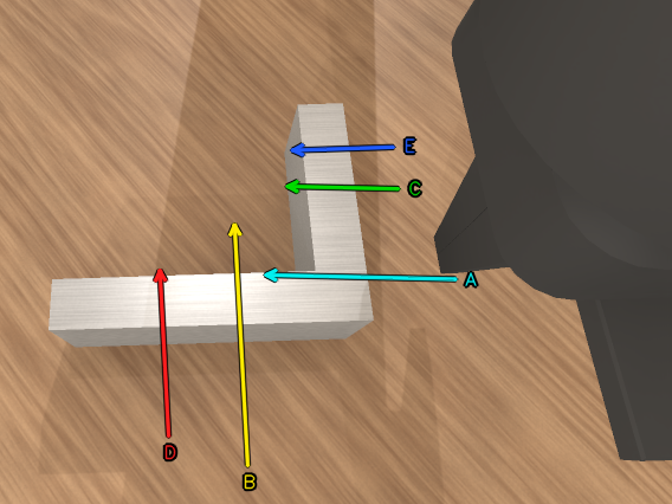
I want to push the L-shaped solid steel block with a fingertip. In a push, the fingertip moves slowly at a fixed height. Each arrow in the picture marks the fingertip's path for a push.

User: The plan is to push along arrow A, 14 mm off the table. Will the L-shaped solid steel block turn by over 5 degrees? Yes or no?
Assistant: No
